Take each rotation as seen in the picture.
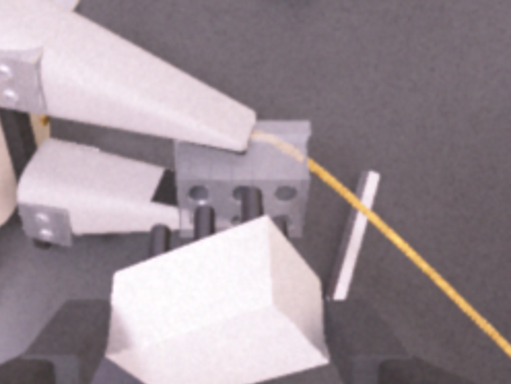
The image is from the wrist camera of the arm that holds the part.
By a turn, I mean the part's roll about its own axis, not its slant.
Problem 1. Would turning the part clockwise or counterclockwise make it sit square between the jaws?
clockwise
